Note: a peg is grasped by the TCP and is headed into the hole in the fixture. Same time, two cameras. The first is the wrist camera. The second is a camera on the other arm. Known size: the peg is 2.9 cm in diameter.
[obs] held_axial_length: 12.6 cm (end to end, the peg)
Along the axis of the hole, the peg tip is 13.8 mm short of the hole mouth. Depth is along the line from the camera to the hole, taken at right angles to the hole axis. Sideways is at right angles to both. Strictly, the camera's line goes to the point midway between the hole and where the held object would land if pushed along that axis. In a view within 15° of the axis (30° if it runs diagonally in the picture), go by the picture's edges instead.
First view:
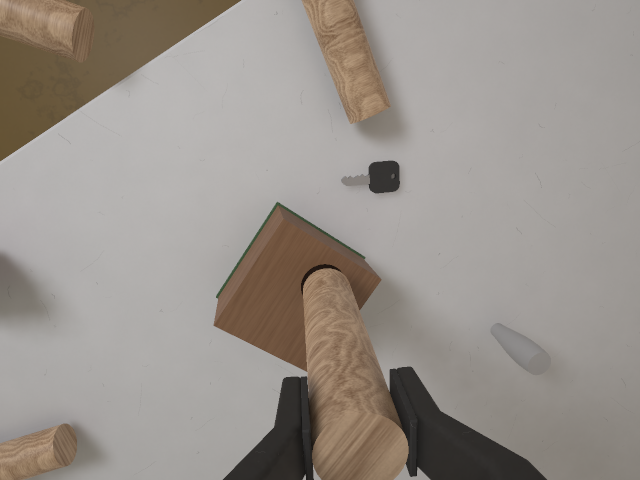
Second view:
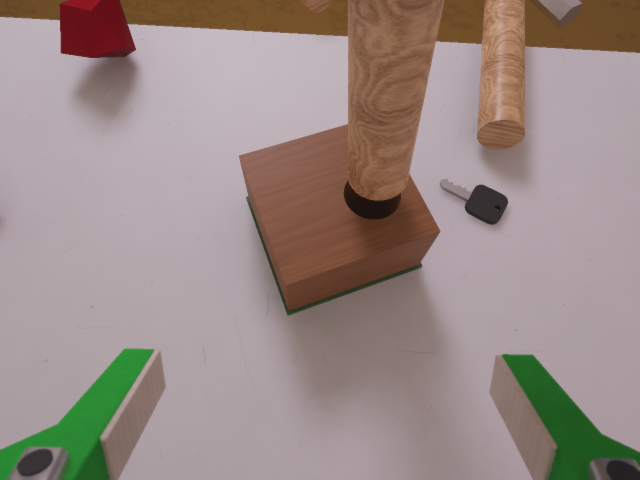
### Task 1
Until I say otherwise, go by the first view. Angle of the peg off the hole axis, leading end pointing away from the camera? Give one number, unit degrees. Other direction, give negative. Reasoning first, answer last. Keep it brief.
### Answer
If it were straight, the peg would be seen about 25° from end-on
It's seen about 23° from end-on
Its rear end leans 25 - 23 = 2° toward the camera, so its leading end points away from the camera
Final answer: 2
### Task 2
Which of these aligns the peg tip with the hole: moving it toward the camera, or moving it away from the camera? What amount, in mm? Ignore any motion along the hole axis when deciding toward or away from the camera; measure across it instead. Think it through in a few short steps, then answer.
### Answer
The first view: leading end at (326, 291), hole at (323, 285)
The second view: leading end at (377, 175), hole at (372, 194)
Let g be the gap along the axis, d the offset away from the first view's camera, and s the offset to the right in the first view
s ≈ 0.4 mm
In the first view it looks 3.6 mm out along the axis: 0.41 g + 0.91 d = 3.6
In the second view it looks 9.3 mm out along the axis: 0.52 g - 0.85 d + 0.07 s = 9.3
Solving: g = 14.0 mm, d = -2.3 mm
Final answer: Away, 2.3 mm
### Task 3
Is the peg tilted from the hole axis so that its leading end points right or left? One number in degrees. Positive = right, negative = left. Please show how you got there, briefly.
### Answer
Leading end at (326, 291)
50 mm back along its center line: (335, 330)
If it were straight, that would be at (346, 331)
The difference has a component of 9.9 px left
At about 2.07 px/mm, that's 9.9 / 2.07 = 4.8 mm
Its rear end leans asin(4.8 / 50) = 6° that way, so its leading end points right
Final answer: 6
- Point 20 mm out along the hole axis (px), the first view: (329, 298)
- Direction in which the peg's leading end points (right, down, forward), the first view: [-0.06, -0.26, 0.96]
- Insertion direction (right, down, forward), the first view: [-0.17, -0.27, 0.95]
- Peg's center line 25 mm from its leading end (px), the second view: (381, 140)
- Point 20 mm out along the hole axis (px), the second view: (378, 172)
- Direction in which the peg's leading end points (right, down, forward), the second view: [0.06, 0.48, 0.88]
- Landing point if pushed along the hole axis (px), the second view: (373, 190)
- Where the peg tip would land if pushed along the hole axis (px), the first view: (322, 282)
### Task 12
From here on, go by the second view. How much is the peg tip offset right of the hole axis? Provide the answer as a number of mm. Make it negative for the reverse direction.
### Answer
0.2
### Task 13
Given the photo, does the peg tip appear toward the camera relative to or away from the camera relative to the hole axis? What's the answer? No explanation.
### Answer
Away
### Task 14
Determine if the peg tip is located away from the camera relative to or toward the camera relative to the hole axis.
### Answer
Away
